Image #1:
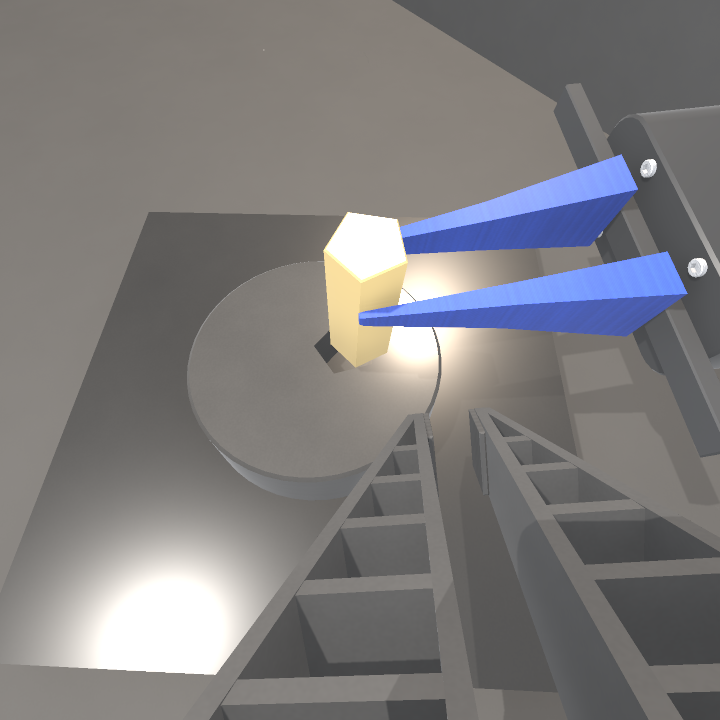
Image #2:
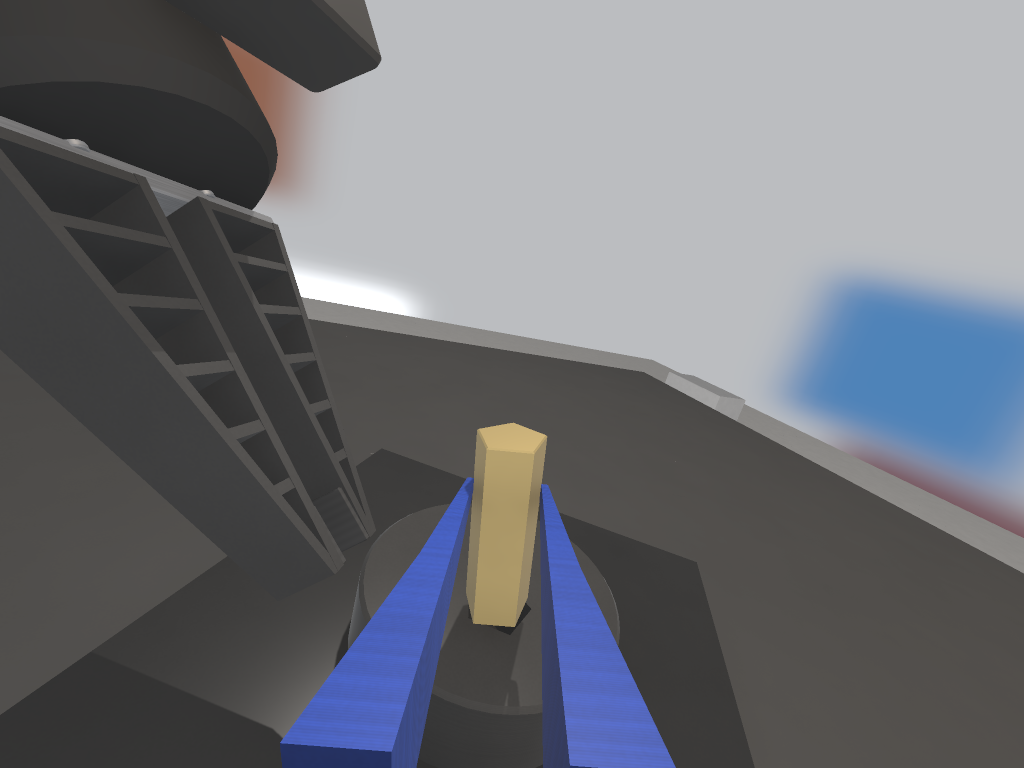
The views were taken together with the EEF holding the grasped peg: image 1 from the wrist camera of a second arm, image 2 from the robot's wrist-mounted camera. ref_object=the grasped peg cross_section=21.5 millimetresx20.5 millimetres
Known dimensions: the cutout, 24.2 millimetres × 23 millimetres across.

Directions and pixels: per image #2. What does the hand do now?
Swing the grasped peg's top 9° right and 2° farther from the camera, pivoting on its tip. Twist it 12° clockwise, as seen from its top. Move the grasped peg 5.6 mm farther from the camera. Then slide it straight in.

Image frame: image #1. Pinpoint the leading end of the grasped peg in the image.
(360, 340)

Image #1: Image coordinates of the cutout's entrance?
(346, 346)

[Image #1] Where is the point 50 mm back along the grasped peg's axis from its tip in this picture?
(365, 269)

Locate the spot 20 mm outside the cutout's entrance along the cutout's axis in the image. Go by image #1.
(343, 317)

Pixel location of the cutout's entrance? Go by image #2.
(497, 604)

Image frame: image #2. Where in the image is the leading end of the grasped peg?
(496, 603)

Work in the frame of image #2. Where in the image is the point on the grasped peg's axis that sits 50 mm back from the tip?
(508, 472)

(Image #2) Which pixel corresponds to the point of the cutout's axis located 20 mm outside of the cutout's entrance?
(511, 558)

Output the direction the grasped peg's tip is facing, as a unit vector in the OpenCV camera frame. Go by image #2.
[-0.10, 0.95, 0.29]

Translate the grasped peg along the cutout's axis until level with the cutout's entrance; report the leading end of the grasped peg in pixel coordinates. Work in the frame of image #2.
(492, 615)

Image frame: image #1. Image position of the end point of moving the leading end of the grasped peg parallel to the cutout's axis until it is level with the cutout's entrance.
(360, 347)

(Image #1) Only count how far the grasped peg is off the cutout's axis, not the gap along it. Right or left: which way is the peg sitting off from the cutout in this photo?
right

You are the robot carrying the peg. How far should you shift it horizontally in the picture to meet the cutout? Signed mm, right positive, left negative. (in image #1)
-5.5 mm
